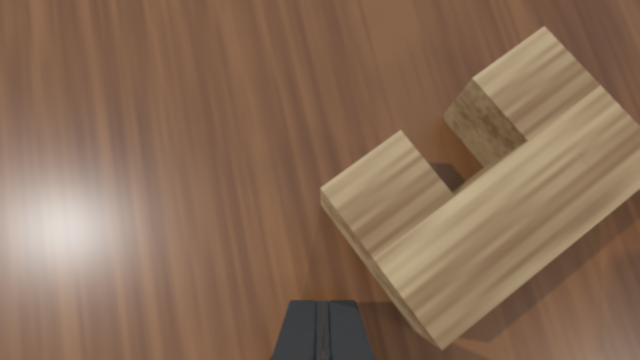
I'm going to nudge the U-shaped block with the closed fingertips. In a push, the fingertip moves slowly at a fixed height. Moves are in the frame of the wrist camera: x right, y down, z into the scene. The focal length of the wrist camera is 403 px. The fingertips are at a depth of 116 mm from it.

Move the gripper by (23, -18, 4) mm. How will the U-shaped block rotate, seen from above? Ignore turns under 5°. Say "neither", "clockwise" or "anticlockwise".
neither

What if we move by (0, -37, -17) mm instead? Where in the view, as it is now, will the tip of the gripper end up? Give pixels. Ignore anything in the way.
(323, 202)

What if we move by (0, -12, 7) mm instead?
(322, 277)
